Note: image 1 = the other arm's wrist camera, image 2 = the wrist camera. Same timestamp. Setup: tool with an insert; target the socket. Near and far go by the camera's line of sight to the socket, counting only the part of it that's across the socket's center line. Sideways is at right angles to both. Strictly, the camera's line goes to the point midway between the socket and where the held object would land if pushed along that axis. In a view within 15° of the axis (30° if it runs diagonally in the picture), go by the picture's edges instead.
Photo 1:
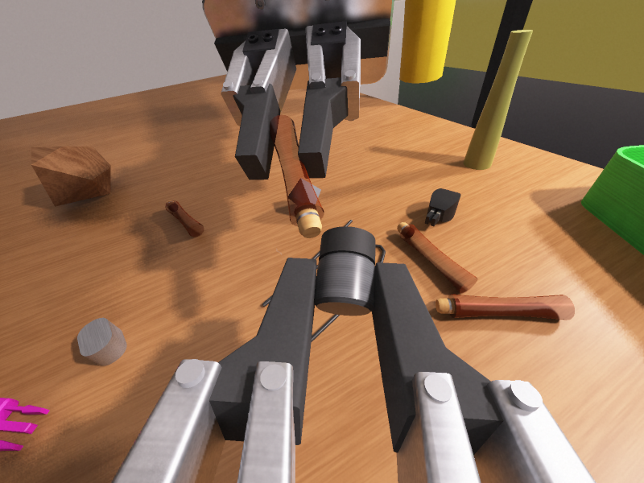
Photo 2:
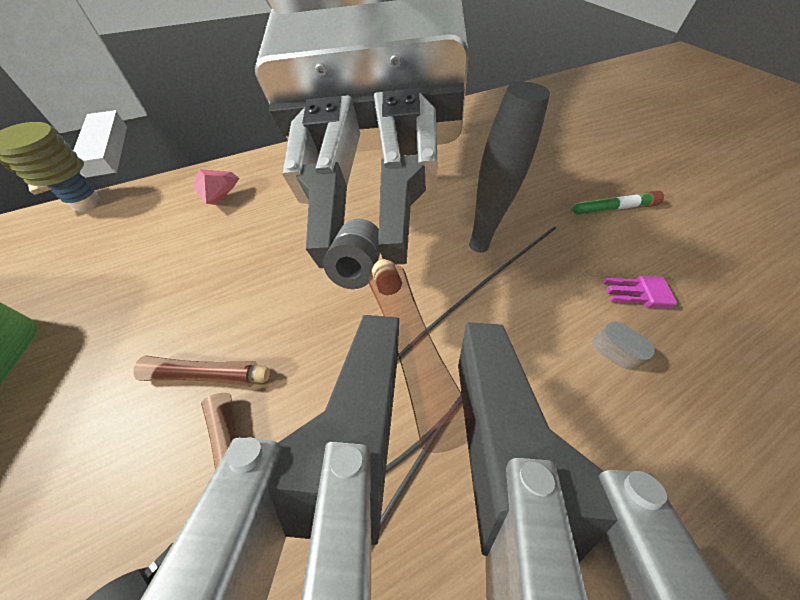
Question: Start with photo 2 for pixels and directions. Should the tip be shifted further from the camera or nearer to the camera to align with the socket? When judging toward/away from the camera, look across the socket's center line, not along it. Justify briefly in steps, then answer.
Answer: Photo 2: tip at (382, 267), socket at (348, 268)
Photo 1: tip at (311, 232), socket at (348, 240)
Let g be the gap along the axis, d the offset away from photo 2's camera, and s the offset to the right in photo 2
s ≈ 11.3 mm
In photo 2 it looks -5.2 mm out along the axis: 0.57 g + 0.82 d - 0.07 s = -5.2
In photo 1 it looks 1.8 mm out along the axis: 0.88 g - 0.44 d - 0.18 s = 1.8
Solving: g = 1.2 mm, d = -6.2 mm
=> Further
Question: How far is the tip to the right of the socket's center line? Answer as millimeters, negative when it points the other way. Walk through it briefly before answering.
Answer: Tip at (382, 267), socket at (348, 268)
Gap along the axis ≈ 1.3 mm
Pushed straight in, it lands at (383, 265)
Its miss has a component of 31.8 px to the right
Scale that way ≈ 2.82 px/mm
Offset = 31.8 / 2.82 = 11.3 mm
=> 11.3
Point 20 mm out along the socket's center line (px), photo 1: (351, 194)
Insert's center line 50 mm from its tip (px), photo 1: (286, 144)
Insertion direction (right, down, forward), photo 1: [-0.11, 0.88, -0.46]
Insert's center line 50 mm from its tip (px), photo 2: (429, 384)
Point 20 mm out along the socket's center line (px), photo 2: (333, 301)
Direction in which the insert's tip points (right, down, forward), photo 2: [-0.26, -0.62, 0.74]
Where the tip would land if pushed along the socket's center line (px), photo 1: (311, 235)
